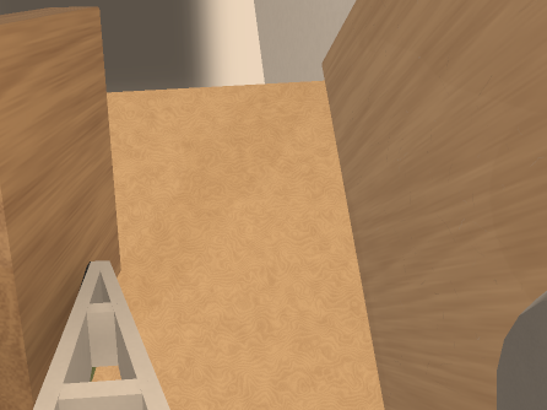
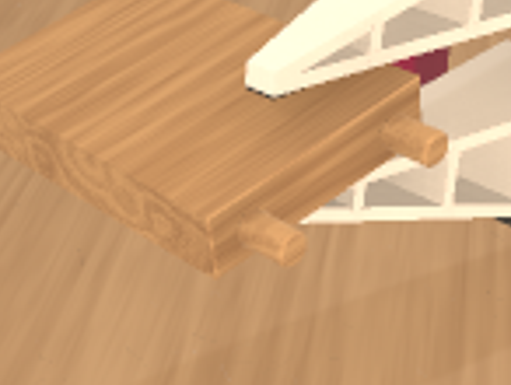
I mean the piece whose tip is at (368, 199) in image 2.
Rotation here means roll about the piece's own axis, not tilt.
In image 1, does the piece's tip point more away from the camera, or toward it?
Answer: away

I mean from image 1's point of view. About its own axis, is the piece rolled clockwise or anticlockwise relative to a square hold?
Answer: clockwise

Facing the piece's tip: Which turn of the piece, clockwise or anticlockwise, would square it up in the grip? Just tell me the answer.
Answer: clockwise

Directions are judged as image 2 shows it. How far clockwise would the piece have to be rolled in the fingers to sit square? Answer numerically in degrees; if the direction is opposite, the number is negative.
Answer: 13

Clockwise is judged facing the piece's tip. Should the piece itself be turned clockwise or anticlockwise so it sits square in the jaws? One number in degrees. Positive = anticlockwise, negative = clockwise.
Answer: -13
